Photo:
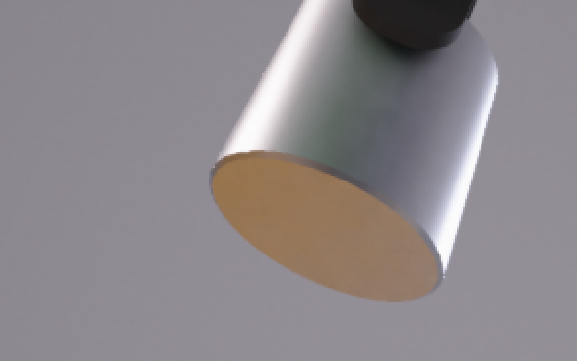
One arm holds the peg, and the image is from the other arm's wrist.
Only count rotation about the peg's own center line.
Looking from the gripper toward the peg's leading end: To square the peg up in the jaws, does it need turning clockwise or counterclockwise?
clockwise

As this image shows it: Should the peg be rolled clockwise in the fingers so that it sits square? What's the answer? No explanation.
no

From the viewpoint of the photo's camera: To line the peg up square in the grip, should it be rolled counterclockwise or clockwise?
counterclockwise

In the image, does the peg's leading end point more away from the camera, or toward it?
toward

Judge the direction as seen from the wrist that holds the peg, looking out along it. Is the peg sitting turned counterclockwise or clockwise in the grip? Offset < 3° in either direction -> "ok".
counterclockwise
